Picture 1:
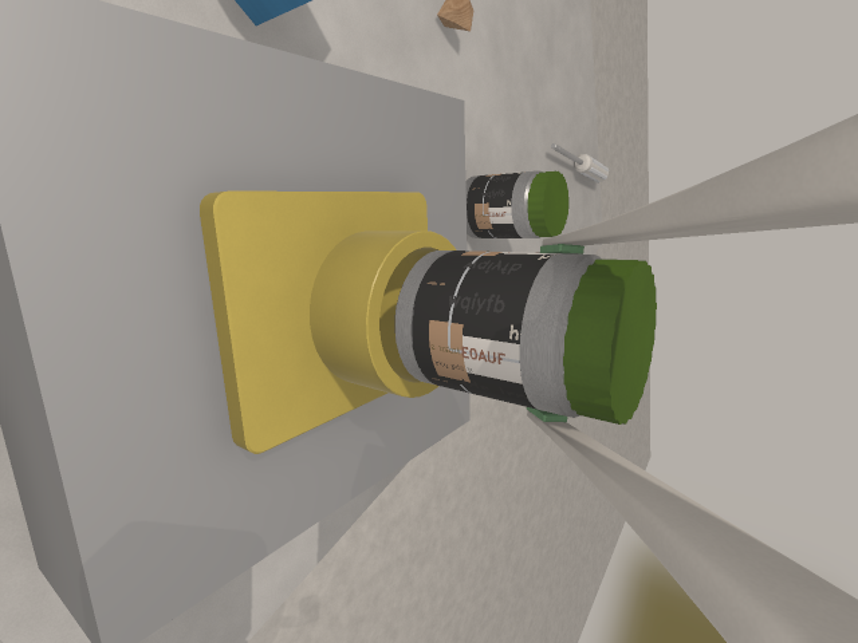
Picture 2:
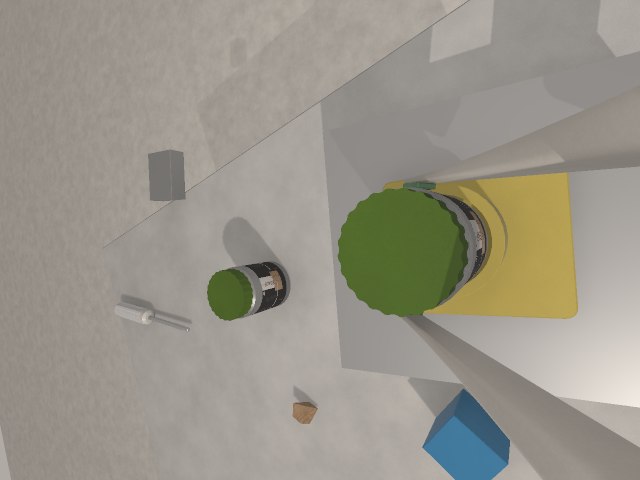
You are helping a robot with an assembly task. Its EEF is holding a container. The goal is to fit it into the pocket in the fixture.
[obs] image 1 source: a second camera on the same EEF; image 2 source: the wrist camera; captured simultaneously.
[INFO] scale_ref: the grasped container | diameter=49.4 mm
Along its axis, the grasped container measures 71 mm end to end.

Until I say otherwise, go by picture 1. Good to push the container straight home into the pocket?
Yes. It's lined up and straight, so guide it straight in.
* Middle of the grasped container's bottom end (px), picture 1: [434, 316]
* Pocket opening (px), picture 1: [426, 315]
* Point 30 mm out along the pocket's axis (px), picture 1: [495, 324]
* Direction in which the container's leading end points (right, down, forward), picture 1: [-0.79, -0.11, 0.60]
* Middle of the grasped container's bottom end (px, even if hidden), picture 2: [437, 242]
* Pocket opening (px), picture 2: [440, 241]
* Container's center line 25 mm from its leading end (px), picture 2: [426, 244]
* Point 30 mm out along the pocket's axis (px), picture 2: [426, 245]
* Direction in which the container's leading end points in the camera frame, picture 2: [0.51, -0.05, 0.86]
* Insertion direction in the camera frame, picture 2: [0.51, -0.05, 0.86]
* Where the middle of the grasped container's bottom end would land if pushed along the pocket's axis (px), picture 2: [439, 241]
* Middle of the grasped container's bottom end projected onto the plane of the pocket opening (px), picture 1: [426, 315]
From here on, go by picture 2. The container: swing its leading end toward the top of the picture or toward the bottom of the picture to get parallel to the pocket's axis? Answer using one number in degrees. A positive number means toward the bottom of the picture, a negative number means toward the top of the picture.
0.0
